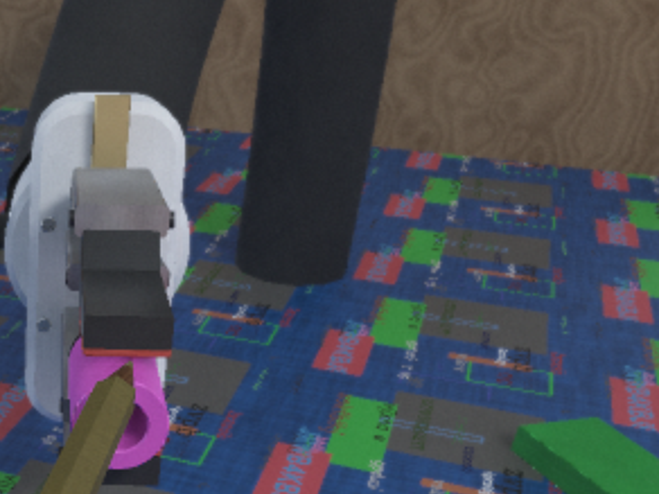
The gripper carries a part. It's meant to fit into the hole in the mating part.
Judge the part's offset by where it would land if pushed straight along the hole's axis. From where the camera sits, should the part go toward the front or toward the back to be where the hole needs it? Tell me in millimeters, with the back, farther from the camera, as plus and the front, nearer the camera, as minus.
+18 mm

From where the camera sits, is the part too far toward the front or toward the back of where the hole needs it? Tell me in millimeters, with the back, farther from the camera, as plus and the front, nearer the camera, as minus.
-18 mm

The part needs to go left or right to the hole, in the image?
Left

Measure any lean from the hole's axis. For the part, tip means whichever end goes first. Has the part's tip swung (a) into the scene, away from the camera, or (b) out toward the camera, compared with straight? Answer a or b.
b

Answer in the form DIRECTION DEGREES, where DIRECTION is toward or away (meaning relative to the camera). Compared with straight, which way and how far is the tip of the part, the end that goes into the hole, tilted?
toward 5

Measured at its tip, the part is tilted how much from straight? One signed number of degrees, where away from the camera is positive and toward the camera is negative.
-5°

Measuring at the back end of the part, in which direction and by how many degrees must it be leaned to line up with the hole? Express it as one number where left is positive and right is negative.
-17°

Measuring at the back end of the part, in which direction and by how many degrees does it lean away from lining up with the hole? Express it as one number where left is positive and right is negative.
+17°

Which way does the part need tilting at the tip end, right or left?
Left
